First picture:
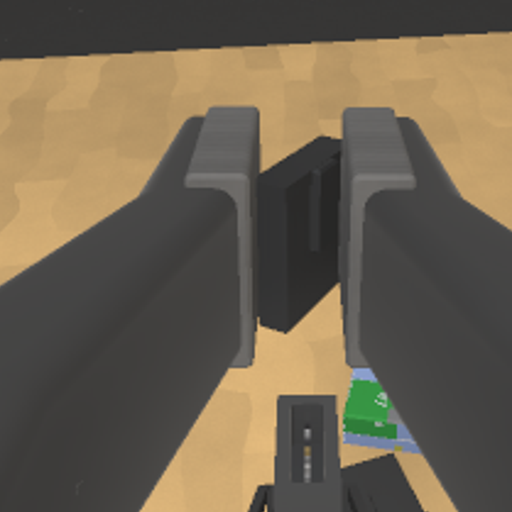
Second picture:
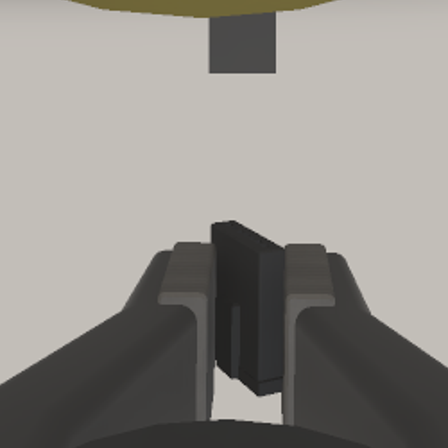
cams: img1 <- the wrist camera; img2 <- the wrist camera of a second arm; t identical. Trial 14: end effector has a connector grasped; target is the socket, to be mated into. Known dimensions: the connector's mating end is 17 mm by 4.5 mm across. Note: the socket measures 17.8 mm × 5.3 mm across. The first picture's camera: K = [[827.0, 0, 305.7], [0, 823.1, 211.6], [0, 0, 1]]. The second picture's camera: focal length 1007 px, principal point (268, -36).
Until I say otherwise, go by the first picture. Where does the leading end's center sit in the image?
(303, 301)

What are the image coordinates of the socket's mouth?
(307, 440)

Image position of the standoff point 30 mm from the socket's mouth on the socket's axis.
(305, 273)

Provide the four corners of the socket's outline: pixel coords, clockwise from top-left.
(290, 404), (323, 403), (325, 482), (289, 482)

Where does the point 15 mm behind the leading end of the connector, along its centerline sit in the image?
(304, 203)

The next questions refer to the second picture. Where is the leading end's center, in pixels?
(246, 234)

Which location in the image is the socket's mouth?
(244, 64)

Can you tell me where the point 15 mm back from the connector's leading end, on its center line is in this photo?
(245, 330)

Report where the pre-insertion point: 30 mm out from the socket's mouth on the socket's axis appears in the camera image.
(244, 254)

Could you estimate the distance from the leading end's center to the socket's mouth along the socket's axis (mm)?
26.4

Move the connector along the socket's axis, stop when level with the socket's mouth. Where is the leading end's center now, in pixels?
(246, 65)

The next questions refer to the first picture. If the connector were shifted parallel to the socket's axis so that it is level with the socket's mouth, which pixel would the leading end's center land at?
(304, 448)

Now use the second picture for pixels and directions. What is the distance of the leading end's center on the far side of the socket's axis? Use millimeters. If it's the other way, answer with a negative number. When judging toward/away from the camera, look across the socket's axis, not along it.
-1.7

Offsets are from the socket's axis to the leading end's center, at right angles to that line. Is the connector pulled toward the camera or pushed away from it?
pulled

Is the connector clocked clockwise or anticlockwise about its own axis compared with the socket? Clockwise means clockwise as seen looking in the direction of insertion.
clockwise

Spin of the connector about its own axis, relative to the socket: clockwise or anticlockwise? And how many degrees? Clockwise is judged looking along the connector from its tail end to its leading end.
29 deg clockwise

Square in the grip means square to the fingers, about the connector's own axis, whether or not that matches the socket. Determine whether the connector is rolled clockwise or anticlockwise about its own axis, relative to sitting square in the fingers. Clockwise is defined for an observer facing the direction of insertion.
clockwise

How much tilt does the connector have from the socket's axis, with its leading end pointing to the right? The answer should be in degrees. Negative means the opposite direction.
1

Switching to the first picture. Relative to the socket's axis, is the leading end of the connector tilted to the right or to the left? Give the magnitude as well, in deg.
1 deg left
